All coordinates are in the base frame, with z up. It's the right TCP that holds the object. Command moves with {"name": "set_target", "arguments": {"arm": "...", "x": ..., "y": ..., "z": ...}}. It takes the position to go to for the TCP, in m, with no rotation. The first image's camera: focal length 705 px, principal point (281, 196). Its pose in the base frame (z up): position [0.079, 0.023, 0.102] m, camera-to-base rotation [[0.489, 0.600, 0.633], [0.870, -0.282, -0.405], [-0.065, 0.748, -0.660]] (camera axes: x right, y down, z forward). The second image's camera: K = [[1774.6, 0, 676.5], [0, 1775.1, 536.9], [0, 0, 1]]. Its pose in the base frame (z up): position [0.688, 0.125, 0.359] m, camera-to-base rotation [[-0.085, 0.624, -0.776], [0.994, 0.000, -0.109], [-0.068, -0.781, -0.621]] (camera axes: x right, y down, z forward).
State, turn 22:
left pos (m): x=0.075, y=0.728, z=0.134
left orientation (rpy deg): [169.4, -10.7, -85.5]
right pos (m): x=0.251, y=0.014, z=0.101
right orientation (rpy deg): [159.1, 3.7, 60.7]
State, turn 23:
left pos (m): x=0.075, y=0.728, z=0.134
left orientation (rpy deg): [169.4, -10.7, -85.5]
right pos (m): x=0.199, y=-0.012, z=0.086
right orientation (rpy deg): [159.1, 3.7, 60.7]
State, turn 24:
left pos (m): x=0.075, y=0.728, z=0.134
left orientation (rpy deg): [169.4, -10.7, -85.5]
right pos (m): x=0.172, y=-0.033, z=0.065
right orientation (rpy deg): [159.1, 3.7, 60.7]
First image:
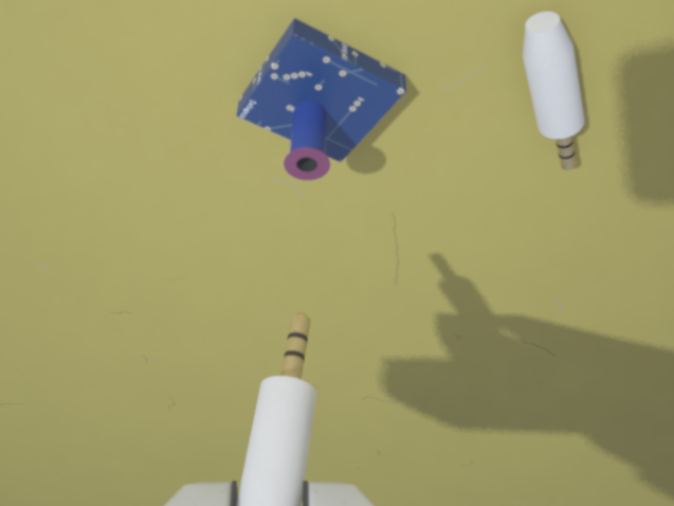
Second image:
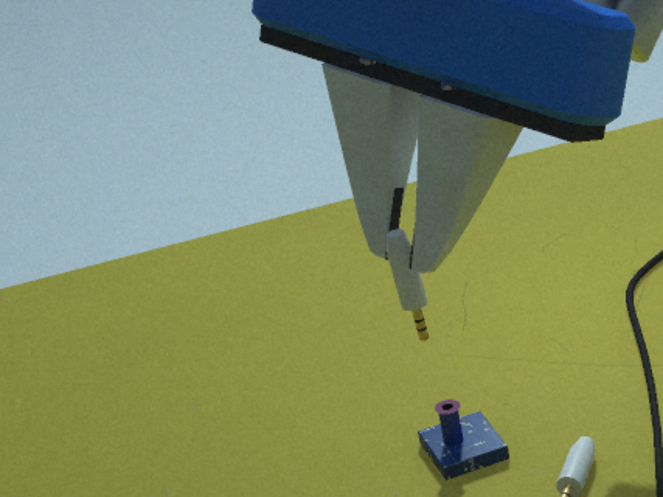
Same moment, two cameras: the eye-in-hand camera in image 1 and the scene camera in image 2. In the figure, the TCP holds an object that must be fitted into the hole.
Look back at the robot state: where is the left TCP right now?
x=0.075, y=0.728, z=0.134

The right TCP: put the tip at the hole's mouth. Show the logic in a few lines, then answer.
Now at x=0.172, y=-0.033, z=0.065
Move by x=-0.005, y=0.002, z=-0.032
x: 0.172 - 0.005 = 0.167
y: -0.033 + 0.002 = -0.031
z: 0.065 - 0.032 = 0.033
Answer: {"name": "set_target", "arguments": {"arm": "right", "x": 0.167, "y": -0.031, "z": 0.033}}

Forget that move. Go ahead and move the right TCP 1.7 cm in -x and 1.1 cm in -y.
{"name": "set_target", "arguments": {"arm": "right", "x": 0.155, "y": -0.044, "z": 0.065}}

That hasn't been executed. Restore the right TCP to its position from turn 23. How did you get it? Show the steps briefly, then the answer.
Now at x=0.172, y=-0.033, z=0.065
Move by x=0.027, y=0.021, z=0.021
x: 0.172 + 0.027 = 0.199
y: -0.033 + 0.021 = -0.012
z: 0.065 + 0.021 = 0.086
Answer: {"name": "set_target", "arguments": {"arm": "right", "x": 0.199, "y": -0.012, "z": 0.086}}
